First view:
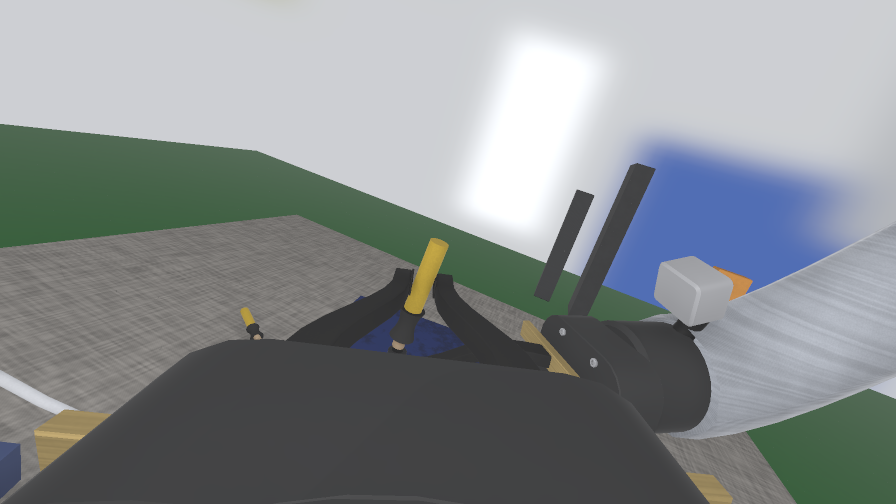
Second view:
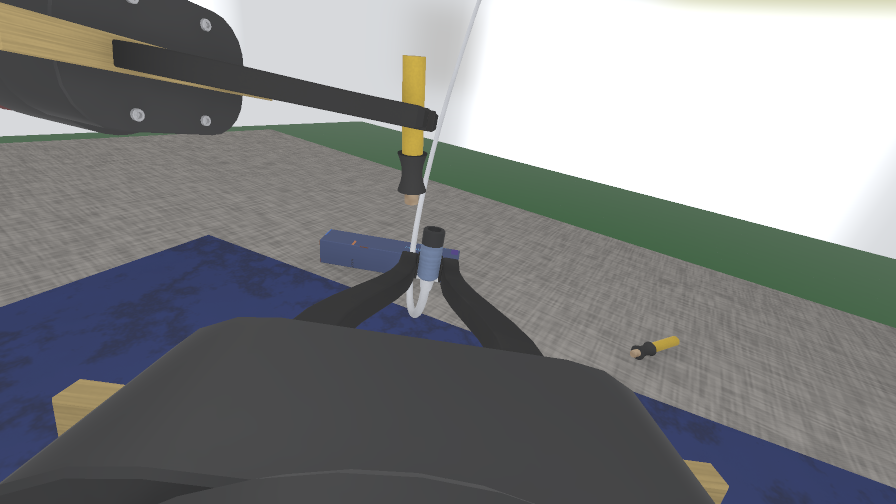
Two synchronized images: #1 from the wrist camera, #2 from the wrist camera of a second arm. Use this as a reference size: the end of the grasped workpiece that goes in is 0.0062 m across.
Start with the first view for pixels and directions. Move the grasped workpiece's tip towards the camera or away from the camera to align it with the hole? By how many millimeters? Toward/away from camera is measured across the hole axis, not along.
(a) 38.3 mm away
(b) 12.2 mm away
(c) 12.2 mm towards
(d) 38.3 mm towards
b
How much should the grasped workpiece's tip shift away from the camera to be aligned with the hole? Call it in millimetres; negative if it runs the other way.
12.2
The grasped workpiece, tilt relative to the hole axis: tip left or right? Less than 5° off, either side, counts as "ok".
Left
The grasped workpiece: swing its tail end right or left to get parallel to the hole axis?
Left
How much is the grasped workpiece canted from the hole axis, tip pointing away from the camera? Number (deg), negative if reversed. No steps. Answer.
3
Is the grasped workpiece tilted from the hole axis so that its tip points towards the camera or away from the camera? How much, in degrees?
3° away
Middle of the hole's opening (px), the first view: (397, 349)
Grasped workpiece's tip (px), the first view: (397, 345)
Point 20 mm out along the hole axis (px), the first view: (404, 315)
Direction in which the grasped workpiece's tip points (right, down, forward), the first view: [-0.36, 0.88, 0.31]
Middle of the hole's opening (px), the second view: (434, 229)
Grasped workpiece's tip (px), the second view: (411, 202)
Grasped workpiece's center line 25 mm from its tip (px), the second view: (412, 145)
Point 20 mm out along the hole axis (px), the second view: (441, 185)
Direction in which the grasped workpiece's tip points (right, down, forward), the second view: [-0.07, 0.87, 0.49]
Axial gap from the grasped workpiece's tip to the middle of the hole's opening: 9.6 mm
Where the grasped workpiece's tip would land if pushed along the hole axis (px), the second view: (408, 223)
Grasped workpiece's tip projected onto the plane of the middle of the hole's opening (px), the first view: (394, 362)
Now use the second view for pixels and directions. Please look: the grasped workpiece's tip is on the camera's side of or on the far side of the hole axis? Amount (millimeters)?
3.2 mm to the far side
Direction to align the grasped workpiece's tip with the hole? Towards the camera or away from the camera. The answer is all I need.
Towards
